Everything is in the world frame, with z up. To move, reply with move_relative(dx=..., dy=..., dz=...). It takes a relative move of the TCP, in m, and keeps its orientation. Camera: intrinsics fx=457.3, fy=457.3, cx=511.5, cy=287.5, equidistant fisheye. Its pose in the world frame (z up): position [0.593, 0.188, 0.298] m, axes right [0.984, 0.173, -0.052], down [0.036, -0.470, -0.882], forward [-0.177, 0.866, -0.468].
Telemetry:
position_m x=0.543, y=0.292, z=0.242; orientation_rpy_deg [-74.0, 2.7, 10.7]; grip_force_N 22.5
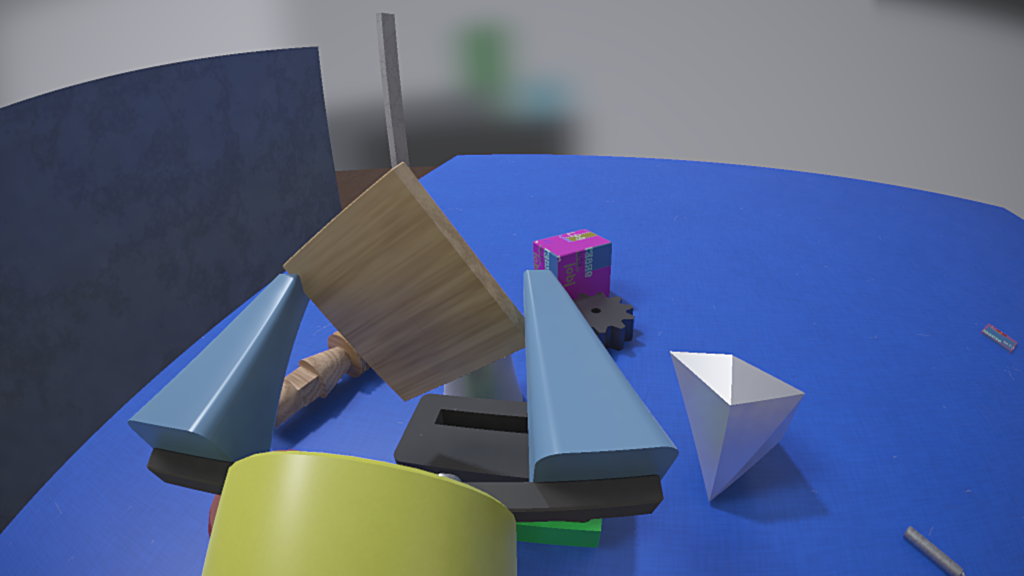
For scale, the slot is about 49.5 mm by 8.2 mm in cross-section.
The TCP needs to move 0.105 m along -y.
move_relative(dx=0.000, dy=-0.105, dz=0.000)
